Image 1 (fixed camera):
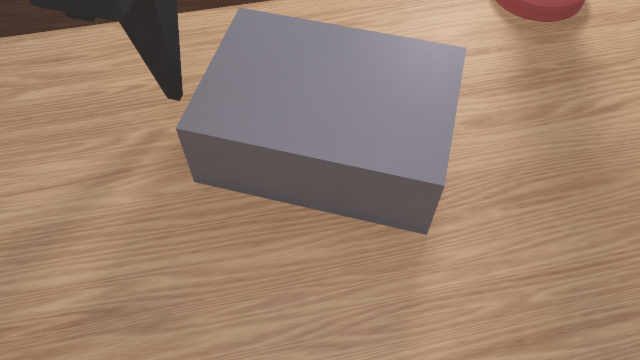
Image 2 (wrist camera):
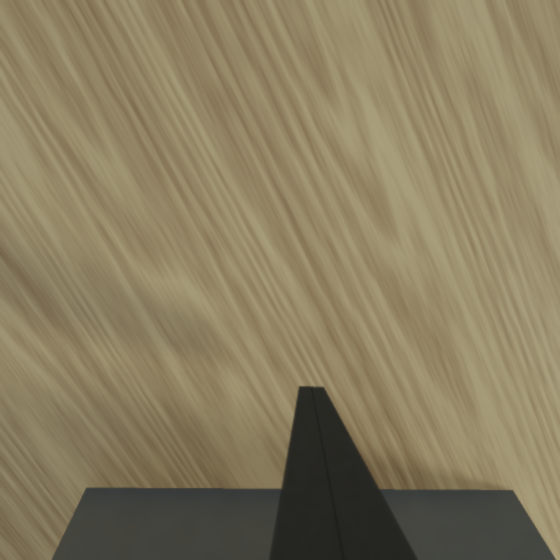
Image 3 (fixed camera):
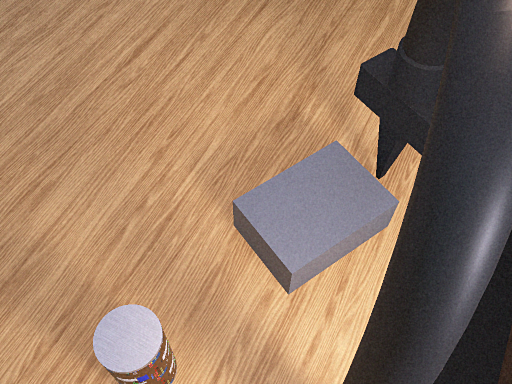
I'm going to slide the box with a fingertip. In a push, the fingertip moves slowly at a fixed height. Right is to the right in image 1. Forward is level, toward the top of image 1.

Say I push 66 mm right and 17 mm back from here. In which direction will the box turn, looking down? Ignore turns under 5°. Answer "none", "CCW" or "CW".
none
